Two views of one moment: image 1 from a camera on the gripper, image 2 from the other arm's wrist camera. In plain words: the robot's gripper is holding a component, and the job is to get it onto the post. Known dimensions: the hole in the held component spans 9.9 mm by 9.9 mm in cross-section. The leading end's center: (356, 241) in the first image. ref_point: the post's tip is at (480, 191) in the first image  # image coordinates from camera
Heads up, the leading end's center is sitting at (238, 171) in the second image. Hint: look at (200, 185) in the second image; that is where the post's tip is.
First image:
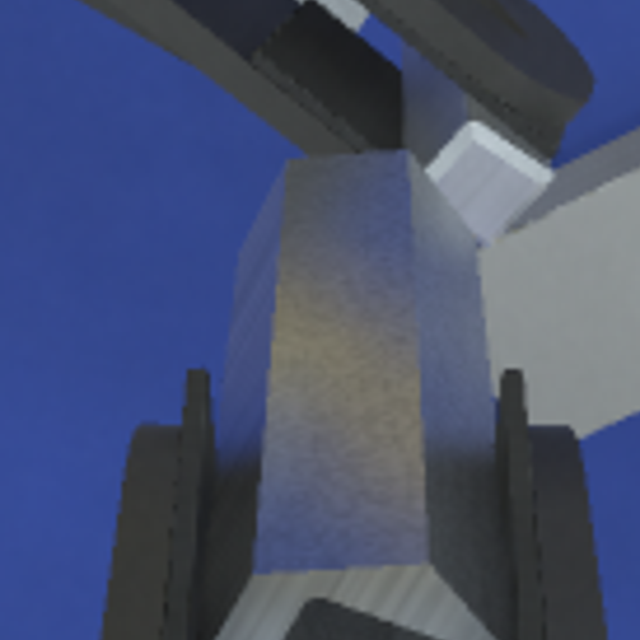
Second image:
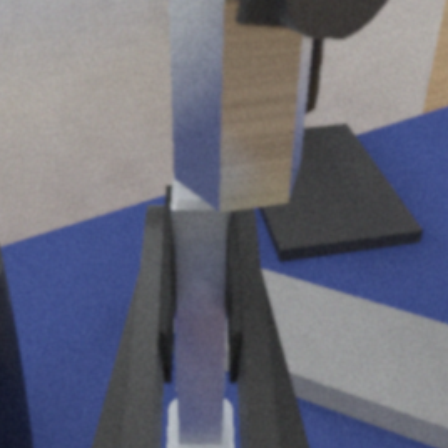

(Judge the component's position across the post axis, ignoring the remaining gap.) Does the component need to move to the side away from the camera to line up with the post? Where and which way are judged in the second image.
Yes

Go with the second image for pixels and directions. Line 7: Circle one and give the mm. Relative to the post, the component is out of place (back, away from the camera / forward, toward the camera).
Forward, toward the camera, 9.1 mm

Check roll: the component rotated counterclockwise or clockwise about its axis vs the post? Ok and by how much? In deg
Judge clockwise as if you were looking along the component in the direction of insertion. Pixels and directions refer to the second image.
11.9 deg counterclockwise

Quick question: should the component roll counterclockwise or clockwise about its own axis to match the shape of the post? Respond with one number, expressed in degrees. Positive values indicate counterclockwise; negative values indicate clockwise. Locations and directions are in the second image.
-11.9
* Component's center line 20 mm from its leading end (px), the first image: (355, 393)
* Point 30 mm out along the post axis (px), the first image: (507, 406)
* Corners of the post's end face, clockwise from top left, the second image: (177, 171), (223, 171), (224, 201), (176, 201)
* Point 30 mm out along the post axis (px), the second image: (200, 22)
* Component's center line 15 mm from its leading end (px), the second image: (241, 83)
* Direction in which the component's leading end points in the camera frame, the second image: [0.00, 0.88, 0.47]
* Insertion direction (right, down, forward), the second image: [0.00, 0.88, 0.47]
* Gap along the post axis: 10.1 mm
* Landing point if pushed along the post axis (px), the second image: (236, 224)
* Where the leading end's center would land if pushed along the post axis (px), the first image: (357, 179)

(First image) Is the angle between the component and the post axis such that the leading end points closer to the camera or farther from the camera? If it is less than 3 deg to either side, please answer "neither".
neither

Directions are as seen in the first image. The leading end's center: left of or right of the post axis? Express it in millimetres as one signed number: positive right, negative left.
-10.6

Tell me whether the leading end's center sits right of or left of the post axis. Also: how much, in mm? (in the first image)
10.6 mm left
